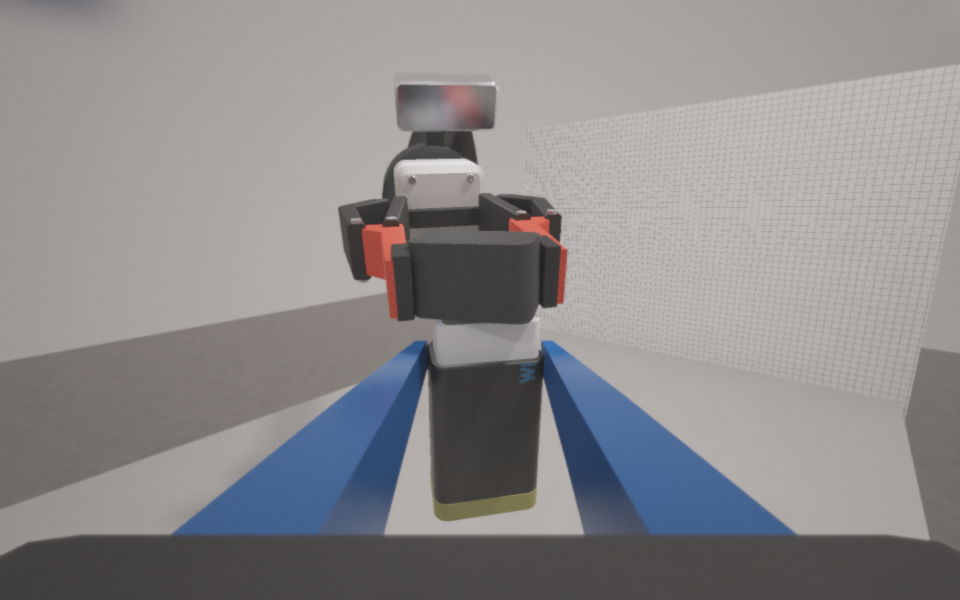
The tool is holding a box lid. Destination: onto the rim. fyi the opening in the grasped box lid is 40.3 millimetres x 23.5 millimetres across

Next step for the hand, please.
Swing the box lid's tail end 2° right, pivoting on its leading end. Roll it 26° counterclockwise, as seen from its tail end. Move the box lid 3 mm right and 3 mm to the far side. Then guide it straight on.
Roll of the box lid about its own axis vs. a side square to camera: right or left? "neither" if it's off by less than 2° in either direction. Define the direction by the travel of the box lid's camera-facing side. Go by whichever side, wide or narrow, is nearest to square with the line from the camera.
left
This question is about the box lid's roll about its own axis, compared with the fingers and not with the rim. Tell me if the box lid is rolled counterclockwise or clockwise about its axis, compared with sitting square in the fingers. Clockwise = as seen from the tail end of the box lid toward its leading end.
clockwise
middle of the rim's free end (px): (484, 313)
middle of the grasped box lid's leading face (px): (478, 309)
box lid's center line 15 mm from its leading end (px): (476, 270)
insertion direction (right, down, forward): [-0.01, 0.95, 0.30]
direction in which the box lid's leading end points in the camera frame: [0.03, 0.95, 0.31]
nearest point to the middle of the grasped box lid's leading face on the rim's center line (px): (484, 306)
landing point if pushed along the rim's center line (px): (477, 316)
